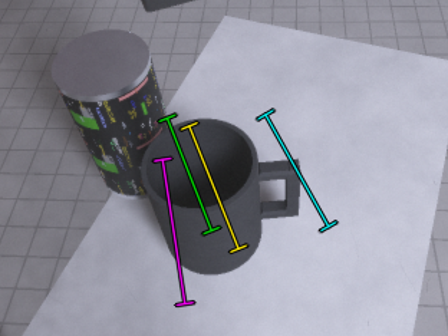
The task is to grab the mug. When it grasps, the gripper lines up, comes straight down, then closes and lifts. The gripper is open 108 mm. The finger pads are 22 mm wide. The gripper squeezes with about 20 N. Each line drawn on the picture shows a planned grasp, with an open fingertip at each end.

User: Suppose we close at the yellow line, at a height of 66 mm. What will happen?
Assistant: It's held firmly, and lifts cleanly.
